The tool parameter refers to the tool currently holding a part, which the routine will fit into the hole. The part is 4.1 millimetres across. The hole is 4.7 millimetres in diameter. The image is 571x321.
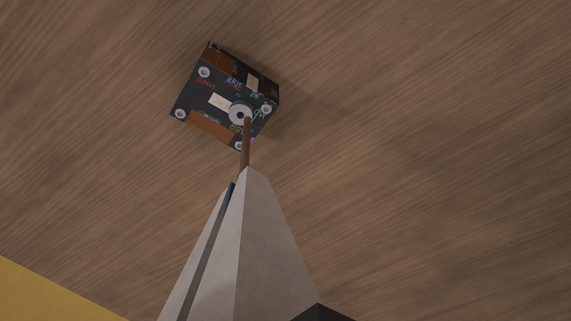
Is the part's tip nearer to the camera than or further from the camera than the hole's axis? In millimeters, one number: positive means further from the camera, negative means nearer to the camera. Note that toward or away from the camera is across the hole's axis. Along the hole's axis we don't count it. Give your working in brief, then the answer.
Tip at (247, 119), hole at (240, 115)
Gap along the axis ≈ 19.2 mm
Pushed straight in, it lands at (249, 103)
Its miss has a component of 13.7 px nearer to the camera
Scale that way ≈ 1.54 px/mm
Offset = 13.7 / 1.54 = 8.9 mm
So: -8.9
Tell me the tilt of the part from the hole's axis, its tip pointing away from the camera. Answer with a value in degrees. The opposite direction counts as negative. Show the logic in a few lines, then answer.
If it were straight, the part would be seen about 29° from end-on
It's seen about 33° from end-on
Its rear end leans 33 - 29 = 4° further from the camera, so its tip points nearer to the camera
So: -4
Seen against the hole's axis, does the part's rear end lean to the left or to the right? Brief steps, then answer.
Tip at (247, 119)
30 mm back along its center line: (245, 154)
If it were straight, that would be at (243, 151)
The difference has a component of 2.7 px to the right
At about 2.21 px/mm, that's 2.7 / 2.21 = 1.2 mm
Its rear end leans asin(1.2 / 30) = 2° that way, so its tip points to the left
So: Right
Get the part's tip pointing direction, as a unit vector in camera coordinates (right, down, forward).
[-0.05, -0.63, 0.77]
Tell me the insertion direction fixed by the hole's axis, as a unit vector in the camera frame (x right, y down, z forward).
[-0.02, -0.59, 0.81]
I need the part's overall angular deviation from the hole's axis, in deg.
4
